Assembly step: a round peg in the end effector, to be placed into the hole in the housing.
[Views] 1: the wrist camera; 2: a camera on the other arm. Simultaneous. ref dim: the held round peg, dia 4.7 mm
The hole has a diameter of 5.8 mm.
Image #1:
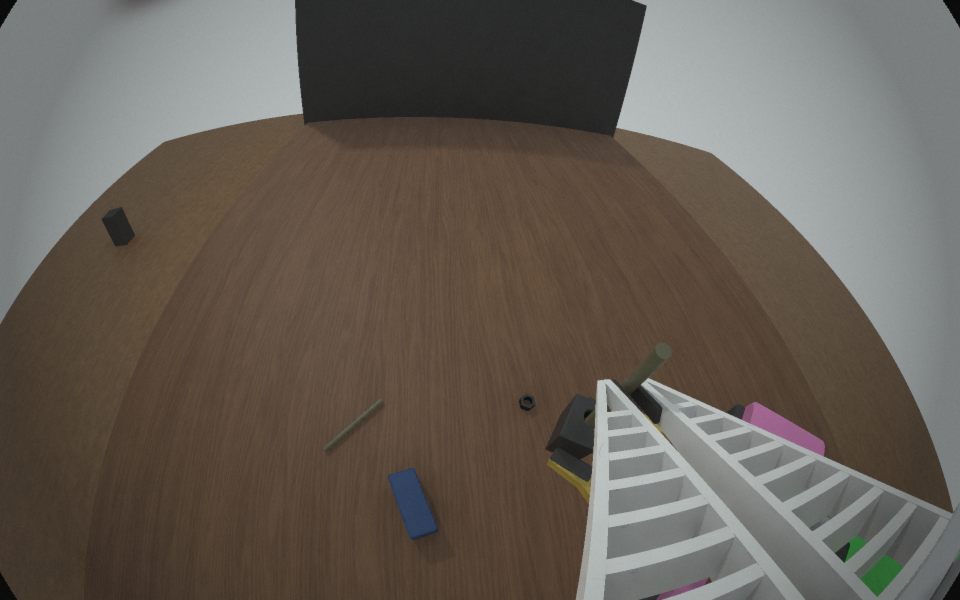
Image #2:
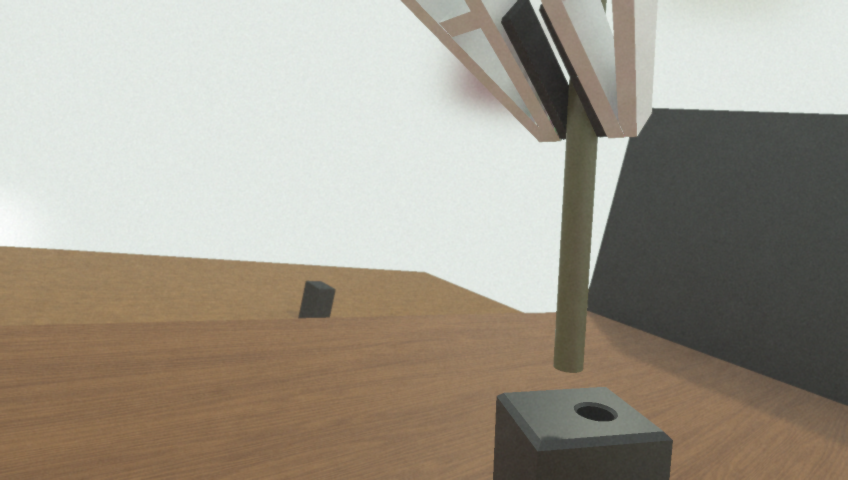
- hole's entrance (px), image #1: x=590, y=416
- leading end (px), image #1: x=590, y=421
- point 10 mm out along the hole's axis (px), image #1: x=597, y=409
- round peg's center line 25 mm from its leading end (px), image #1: x=609, y=404
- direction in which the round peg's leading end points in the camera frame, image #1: [0.01, 0.56, 0.83]
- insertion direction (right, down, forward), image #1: [0.01, 0.56, 0.83]
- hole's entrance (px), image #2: x=595, y=411
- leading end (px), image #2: x=568, y=367
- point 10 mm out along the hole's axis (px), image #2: x=599, y=352
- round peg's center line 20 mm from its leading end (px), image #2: x=575, y=243
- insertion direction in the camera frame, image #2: [-0.02, 0.99, 0.12]
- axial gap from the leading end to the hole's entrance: 7.5 mm
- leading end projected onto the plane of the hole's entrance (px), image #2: x=565, y=411
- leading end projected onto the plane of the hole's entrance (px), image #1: x=585, y=425
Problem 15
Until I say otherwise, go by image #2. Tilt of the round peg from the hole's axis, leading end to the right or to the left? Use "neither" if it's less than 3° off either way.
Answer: neither
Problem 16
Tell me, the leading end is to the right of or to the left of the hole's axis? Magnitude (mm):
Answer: 4.6 mm left
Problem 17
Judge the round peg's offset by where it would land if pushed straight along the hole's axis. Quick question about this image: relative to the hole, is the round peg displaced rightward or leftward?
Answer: It's displaced leftward.
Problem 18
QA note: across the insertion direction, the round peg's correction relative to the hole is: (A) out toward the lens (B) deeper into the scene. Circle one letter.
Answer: B
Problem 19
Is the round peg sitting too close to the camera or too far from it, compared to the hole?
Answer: Too close
